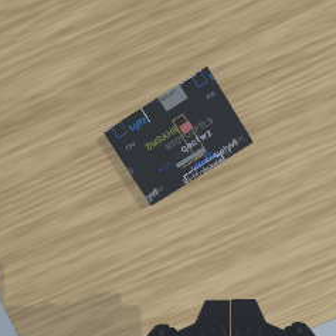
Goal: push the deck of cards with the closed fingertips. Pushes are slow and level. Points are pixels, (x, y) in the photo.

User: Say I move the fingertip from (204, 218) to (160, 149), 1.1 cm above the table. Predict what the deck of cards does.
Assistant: It slides, and turns clockwise by about 40° (seen from above).
